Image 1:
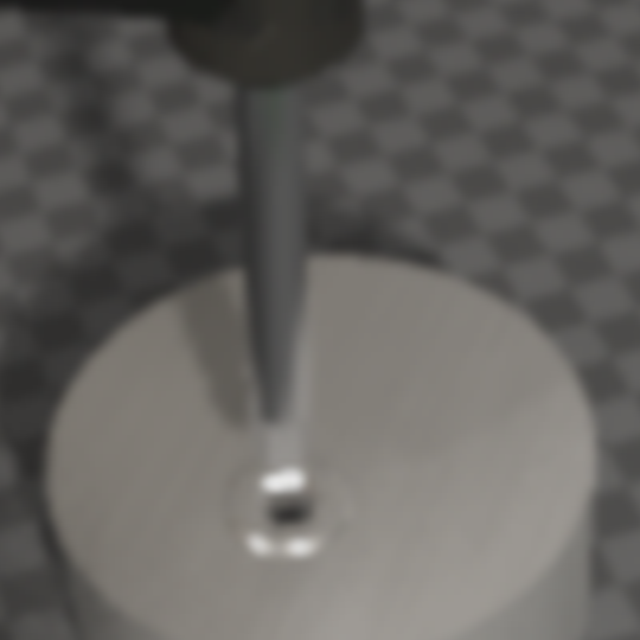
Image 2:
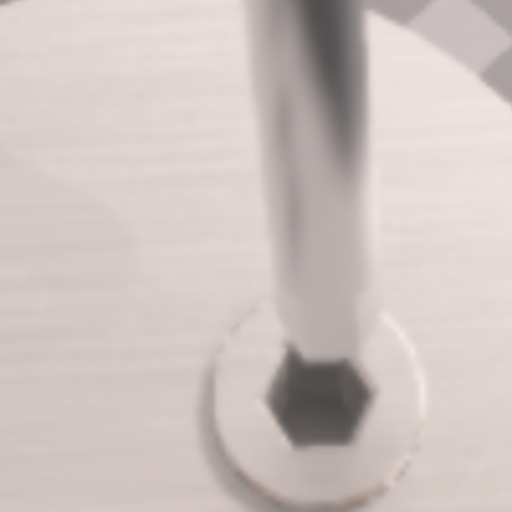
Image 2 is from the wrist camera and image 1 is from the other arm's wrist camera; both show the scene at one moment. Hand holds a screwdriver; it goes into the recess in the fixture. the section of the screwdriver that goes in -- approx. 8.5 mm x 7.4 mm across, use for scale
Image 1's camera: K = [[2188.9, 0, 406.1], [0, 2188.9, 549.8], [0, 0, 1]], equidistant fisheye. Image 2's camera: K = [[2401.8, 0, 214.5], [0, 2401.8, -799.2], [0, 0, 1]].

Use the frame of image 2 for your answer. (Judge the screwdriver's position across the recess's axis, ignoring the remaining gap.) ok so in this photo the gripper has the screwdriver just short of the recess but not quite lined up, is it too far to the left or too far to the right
too far to the right

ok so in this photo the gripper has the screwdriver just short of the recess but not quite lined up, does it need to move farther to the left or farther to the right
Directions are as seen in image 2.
farther to the left

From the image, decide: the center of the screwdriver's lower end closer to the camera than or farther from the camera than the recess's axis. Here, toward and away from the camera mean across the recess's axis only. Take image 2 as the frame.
farther

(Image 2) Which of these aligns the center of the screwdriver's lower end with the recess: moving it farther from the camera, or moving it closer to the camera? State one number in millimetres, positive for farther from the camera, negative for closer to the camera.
-0.8

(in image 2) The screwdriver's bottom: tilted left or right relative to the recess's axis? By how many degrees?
2° right

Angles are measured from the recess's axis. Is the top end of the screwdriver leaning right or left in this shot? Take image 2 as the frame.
Left.
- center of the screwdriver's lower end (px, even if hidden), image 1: [282, 453]
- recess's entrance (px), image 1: [287, 501]
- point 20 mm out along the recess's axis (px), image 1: [277, 407]
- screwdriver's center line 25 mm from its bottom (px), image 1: [277, 324]
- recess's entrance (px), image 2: [317, 393]
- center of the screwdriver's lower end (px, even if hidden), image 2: [330, 316]
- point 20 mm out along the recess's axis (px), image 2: [314, 278]
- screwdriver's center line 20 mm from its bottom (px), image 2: [318, 184]
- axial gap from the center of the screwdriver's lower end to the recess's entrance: 12.0 mm
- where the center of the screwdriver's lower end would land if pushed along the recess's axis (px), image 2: [331, 384]
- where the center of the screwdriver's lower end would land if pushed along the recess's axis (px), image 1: [288, 508]
